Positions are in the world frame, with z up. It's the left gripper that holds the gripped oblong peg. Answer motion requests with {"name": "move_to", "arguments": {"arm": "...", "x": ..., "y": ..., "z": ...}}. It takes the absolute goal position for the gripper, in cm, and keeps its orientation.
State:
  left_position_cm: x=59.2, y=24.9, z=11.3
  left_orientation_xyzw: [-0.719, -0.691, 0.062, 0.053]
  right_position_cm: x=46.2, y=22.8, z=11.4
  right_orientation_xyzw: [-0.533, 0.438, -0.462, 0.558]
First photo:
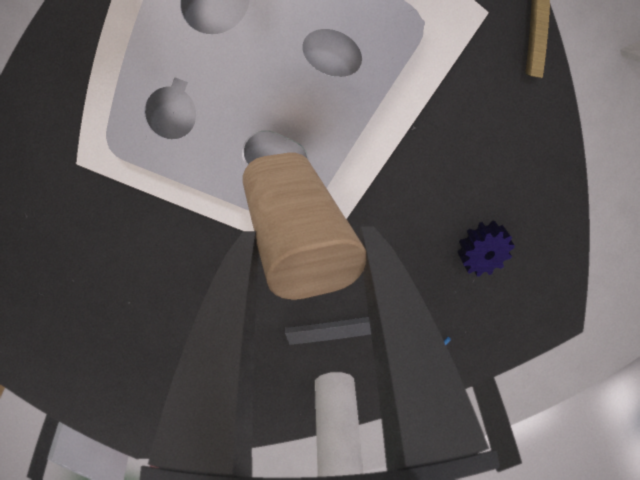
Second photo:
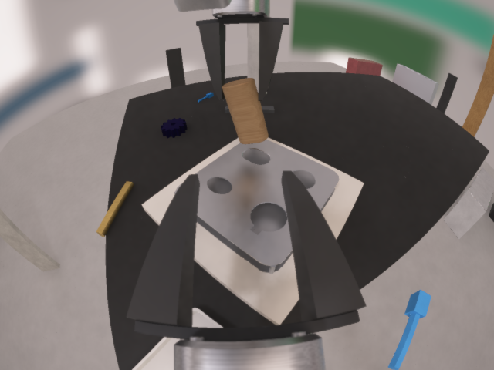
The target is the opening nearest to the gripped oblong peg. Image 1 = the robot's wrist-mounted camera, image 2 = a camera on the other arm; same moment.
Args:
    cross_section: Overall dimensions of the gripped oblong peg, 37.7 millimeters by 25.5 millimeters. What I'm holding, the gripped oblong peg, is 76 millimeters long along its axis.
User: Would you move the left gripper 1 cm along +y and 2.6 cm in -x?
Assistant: {"name": "move_to", "arguments": {"arm": "left", "x": 56.6, "y": 25.9, "z": 11.3}}
